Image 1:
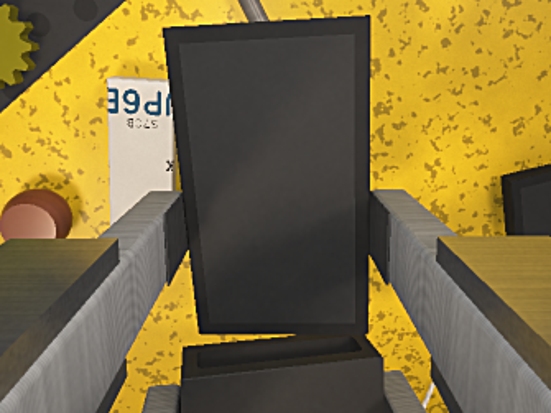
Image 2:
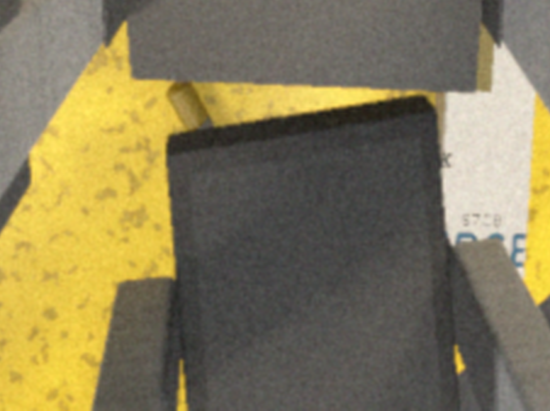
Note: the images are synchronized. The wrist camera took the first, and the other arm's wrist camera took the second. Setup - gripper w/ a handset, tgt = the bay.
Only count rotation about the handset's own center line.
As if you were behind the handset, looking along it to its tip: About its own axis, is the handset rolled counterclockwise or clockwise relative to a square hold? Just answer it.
Clockwise

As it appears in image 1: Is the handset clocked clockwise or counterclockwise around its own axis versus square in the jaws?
Clockwise

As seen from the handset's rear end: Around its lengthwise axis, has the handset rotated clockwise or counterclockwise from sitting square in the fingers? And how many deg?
Clockwise, 3°
